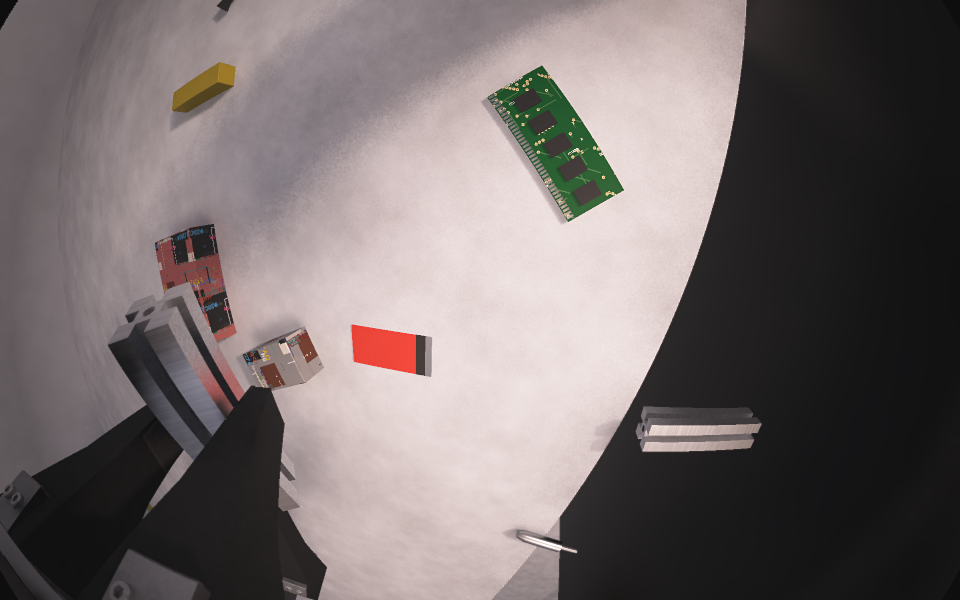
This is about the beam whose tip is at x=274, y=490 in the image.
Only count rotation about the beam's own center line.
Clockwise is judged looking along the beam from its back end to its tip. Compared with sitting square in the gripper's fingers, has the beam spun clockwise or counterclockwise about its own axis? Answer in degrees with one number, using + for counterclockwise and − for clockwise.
22
